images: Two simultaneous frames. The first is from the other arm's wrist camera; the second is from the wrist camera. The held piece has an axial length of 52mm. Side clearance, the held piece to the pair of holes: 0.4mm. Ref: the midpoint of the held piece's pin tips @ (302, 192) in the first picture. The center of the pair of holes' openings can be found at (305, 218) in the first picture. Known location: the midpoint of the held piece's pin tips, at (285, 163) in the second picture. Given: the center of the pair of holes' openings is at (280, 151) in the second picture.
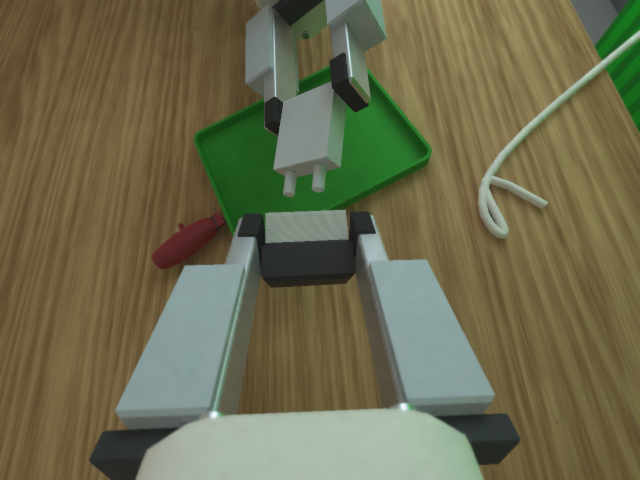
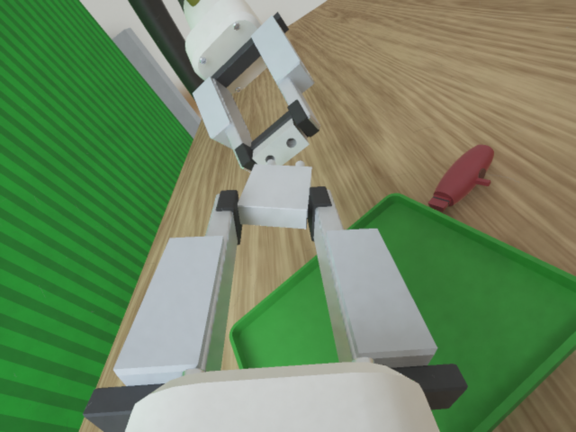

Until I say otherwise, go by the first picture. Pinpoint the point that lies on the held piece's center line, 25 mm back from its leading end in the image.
(308, 145)
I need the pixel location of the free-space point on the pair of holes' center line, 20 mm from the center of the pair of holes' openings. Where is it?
(303, 178)
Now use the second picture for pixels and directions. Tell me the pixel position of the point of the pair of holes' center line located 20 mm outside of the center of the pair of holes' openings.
(281, 165)
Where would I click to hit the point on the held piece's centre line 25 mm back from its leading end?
(280, 186)
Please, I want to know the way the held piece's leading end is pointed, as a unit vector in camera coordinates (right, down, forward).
[0.12, -0.63, 0.77]
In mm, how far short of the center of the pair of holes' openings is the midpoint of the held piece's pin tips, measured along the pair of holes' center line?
14.1 mm
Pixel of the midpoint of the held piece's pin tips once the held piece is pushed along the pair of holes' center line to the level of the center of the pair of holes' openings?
(284, 154)
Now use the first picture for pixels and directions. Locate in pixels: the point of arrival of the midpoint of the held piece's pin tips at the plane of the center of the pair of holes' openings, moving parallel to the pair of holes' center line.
(303, 220)
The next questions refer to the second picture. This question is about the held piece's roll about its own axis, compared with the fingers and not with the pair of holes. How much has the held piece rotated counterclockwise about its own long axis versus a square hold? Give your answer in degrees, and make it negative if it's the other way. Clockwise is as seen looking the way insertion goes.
0
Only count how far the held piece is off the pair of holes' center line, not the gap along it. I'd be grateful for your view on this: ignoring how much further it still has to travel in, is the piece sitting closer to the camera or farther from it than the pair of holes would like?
farther
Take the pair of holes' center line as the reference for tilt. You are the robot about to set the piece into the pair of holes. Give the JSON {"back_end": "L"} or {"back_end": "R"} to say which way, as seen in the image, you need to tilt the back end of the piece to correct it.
{"back_end": "R"}
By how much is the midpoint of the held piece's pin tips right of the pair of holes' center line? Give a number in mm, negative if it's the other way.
2.5
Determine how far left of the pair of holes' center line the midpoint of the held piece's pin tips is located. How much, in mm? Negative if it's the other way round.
-2.5
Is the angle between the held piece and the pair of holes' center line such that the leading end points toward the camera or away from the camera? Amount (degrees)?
1 degree toward
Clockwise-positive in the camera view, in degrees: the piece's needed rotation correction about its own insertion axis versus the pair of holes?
-38°
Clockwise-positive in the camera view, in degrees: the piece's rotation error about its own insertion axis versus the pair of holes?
38°
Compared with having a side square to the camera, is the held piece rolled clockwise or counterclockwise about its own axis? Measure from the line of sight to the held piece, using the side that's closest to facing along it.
counterclockwise
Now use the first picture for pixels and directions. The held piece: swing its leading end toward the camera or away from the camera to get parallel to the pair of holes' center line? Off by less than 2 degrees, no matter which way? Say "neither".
toward
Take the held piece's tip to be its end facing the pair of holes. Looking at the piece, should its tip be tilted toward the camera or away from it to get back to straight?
toward
